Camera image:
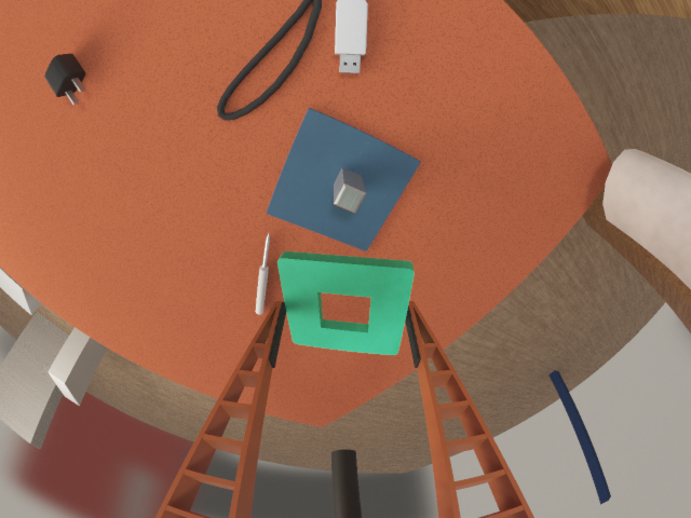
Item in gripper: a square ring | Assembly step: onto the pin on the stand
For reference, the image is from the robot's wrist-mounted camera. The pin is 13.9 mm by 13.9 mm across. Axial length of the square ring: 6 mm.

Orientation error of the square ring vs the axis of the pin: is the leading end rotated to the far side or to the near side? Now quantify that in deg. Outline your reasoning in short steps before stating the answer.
Leading end at [345, 305]
10 mm back along its center line: [342, 320]
If it were straight, that would be at [346, 320]
The difference has a component of 0.6 px to the near side
At about 1.45 px/mm, that's 0.6 / 1.45 = 0.4 mm
Its tail end leans asin(0.4 / 10) = 2° that way, so its leading end points to the far side
Answer: 2° to the far side
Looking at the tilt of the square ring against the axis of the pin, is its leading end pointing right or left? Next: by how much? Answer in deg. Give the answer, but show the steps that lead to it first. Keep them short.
Leading end at [345, 305]
10 mm back along its center line: [342, 320]
If it were straight, that would be at [346, 320]
The difference has a component of 4.1 px left
At about 2.22 px/mm, that's 4.1 / 2.22 = 1.8 mm
Its tail end leans asin(1.8 / 10) = 10° that way, so its leading end points right
Answer: 10° right
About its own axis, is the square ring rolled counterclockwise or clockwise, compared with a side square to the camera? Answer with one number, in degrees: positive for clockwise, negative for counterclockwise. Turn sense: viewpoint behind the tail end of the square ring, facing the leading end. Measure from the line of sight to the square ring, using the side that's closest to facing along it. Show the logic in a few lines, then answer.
Across its leading end, its midline runs from [289, 298] to [405, 310]
Square to the camera, that would run from [288, 292] to [403, 316]
So it's rolled about 9° counterclockwise
Answer: -9
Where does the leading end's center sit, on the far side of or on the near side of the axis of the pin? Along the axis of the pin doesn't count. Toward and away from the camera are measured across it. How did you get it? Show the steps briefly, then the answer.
Leading end at [345, 305], pin at [350, 199]
Gap along the axis ≈ 49.1 mm
Pushed straight on, it lands at [342, 248]
Its miss has a component of 47.8 px to the far side
Scale that way ≈ 1.49 px/mm
Offset = 47.8 / 1.49 = 32.1 mm
Answer: far side
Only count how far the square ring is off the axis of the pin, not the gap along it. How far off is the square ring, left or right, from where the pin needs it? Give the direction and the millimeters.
7.0 mm left
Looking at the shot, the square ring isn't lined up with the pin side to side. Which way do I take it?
Right
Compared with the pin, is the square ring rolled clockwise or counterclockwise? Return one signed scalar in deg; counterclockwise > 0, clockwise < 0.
26
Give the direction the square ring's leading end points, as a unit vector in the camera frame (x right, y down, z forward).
[0.15, -0.54, 0.83]
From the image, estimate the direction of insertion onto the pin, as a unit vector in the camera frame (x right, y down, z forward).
[-0.04, -0.57, 0.82]
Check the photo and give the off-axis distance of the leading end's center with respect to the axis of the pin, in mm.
32.9
